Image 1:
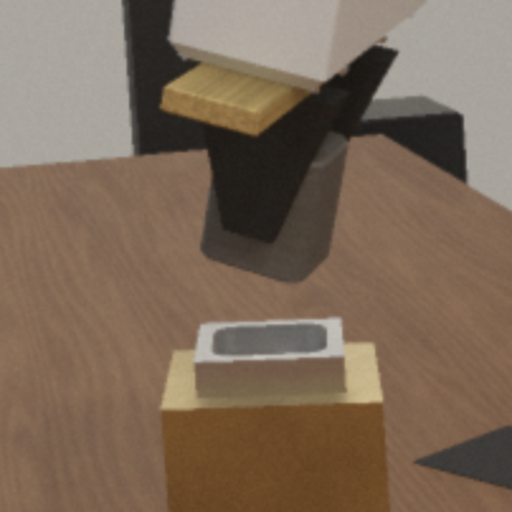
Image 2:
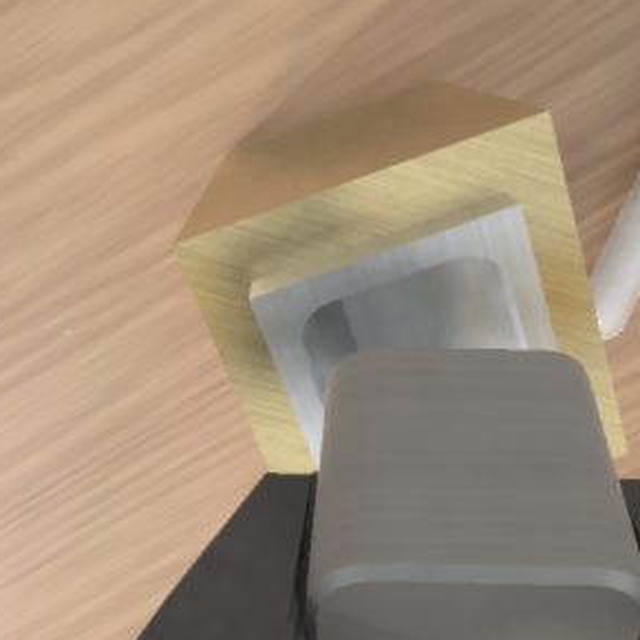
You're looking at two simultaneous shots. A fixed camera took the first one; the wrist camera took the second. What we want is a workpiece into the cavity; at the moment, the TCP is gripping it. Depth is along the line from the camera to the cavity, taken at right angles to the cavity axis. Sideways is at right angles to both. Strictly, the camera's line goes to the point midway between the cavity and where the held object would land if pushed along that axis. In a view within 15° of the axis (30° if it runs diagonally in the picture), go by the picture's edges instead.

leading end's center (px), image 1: (264, 254)
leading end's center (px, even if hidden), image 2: (452, 446)

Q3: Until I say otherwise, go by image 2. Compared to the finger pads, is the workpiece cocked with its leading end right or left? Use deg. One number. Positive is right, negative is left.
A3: 0
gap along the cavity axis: 22.4 mm
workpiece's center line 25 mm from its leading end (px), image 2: (465, 615)
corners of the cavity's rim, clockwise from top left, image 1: (214, 327), (325, 322), (328, 352), (210, 357)

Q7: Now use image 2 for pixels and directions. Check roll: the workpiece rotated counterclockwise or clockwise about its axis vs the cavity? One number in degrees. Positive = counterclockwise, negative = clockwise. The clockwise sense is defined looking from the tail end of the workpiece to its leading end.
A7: -18
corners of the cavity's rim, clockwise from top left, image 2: (287, 316), (499, 243), (551, 435), (359, 499)

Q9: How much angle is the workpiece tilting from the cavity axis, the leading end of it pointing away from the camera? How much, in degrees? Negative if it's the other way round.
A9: -13

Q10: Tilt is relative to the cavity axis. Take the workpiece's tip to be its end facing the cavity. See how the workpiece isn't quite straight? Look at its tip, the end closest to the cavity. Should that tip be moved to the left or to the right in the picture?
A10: Left

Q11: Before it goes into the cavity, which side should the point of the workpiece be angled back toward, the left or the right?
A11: It should be angled back toward the left.
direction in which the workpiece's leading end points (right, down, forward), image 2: [0.02, -0.64, 0.77]
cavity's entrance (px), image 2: (425, 378)
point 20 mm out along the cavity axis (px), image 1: (264, 263)

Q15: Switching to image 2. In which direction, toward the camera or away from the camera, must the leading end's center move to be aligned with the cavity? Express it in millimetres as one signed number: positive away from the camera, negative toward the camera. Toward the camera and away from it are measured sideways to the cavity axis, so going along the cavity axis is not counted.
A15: -0.3

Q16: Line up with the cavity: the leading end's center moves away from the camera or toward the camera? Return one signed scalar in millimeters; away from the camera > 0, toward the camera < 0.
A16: -0.3
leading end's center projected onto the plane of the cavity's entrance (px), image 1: (270, 339)
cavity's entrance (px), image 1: (269, 339)
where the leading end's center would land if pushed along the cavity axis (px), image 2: (427, 379)

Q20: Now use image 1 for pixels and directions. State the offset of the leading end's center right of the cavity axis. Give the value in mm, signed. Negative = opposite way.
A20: 0.3
